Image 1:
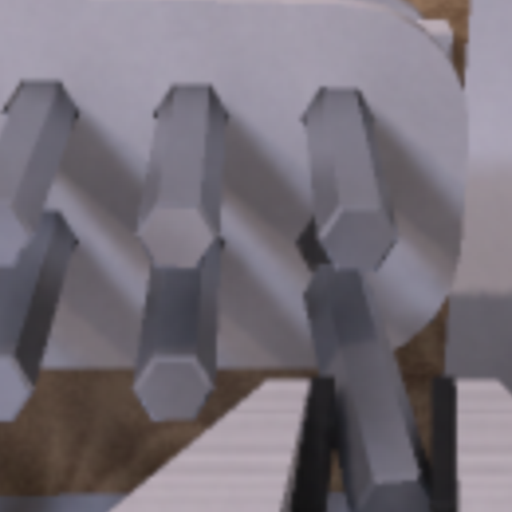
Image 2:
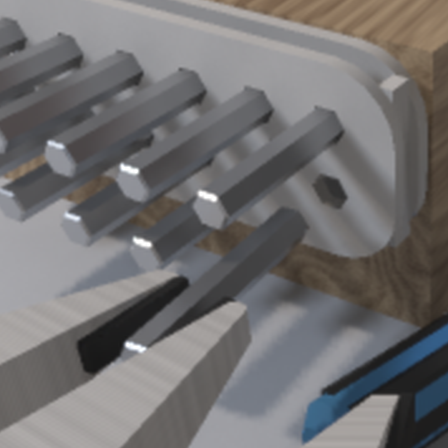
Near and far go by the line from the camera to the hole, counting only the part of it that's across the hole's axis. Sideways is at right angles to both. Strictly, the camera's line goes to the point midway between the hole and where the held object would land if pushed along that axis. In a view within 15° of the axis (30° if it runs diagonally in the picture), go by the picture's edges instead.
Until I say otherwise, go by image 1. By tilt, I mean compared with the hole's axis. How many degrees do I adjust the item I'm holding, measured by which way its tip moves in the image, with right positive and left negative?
3°
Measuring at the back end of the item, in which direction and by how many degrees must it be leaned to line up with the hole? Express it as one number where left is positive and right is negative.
+3°
